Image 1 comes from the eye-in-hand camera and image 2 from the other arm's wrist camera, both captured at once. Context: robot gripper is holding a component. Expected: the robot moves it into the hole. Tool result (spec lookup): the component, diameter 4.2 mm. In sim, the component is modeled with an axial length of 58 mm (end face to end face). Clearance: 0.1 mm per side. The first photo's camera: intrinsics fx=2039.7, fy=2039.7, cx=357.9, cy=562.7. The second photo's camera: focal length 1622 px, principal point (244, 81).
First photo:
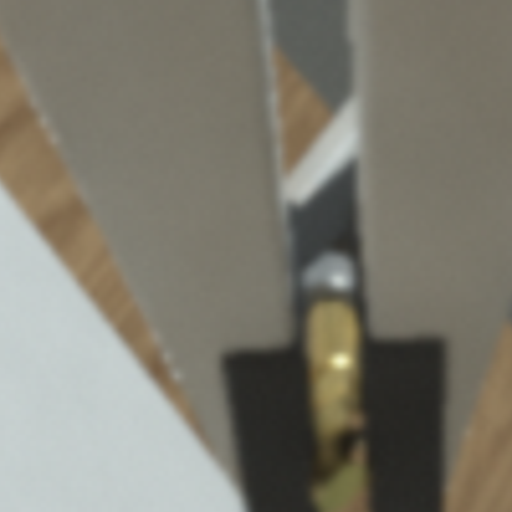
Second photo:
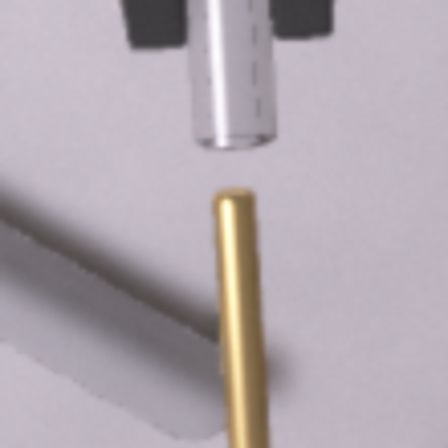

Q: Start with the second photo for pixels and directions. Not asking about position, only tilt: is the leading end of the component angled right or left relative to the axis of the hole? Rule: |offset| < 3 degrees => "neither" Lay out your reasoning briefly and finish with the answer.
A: Leading end at (233, 191)
20 mm back along its center line: (246, 396)
If it were straight, that would be at (245, 396)
The difference has a component of 0.4 px right
At about 10.51 px/mm, that's 0.4 / 10.51 = 0.0 mm
Its back end leans asin(0.0 / 20) = 0° that way
Final answer: neither
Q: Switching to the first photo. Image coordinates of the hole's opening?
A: (330, 319)
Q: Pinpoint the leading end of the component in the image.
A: (331, 322)
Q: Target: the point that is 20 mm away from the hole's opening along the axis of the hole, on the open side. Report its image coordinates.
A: (333, 362)
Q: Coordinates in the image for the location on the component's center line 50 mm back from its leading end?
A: (340, 457)
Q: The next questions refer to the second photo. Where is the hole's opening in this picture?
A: (236, 141)
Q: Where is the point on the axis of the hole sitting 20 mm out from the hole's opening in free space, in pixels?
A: (248, 347)
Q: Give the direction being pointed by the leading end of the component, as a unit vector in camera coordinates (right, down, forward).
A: [-0.06, -0.98, -0.17]
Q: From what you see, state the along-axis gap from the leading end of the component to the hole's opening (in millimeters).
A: 4.6 mm
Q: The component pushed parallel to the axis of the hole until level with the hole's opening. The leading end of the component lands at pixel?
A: (230, 142)
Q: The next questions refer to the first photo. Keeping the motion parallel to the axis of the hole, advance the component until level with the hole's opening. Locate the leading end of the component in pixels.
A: (331, 313)
